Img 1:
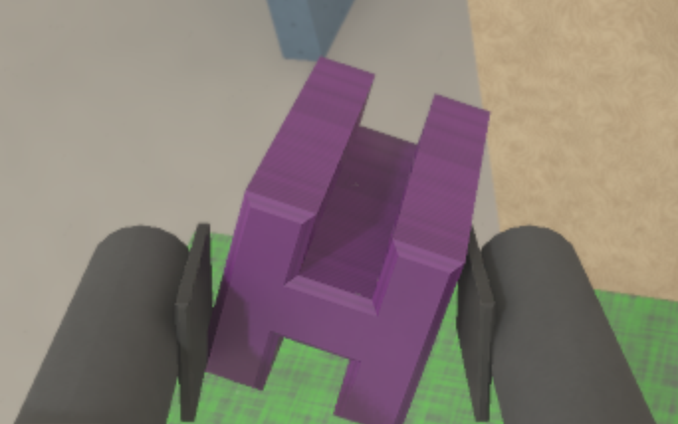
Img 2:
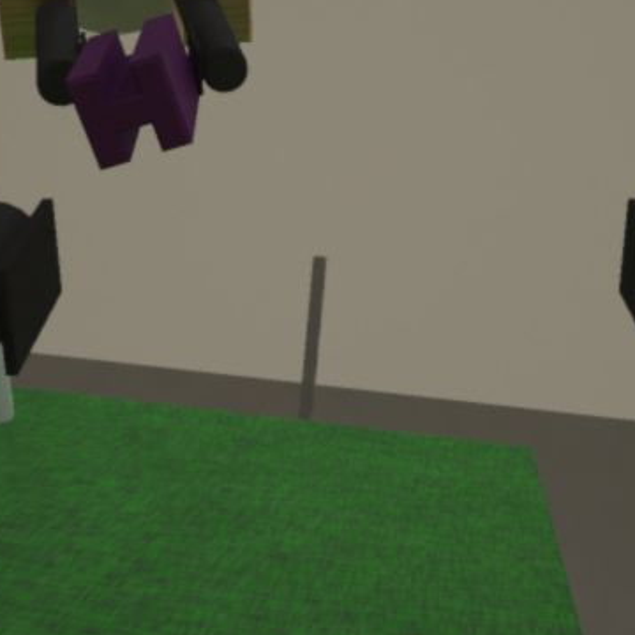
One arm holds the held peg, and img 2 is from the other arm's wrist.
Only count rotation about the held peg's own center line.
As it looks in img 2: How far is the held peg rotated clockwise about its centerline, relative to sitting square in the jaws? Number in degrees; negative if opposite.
-15
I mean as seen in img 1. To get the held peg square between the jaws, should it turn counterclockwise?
Yes
